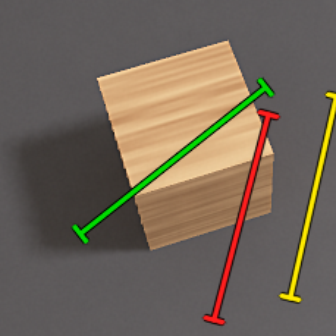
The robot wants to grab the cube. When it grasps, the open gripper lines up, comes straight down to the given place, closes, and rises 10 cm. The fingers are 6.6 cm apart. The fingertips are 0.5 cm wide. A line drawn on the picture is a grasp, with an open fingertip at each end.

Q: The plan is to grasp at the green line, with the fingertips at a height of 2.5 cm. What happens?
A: It's held firmly, and lifts cleanly.
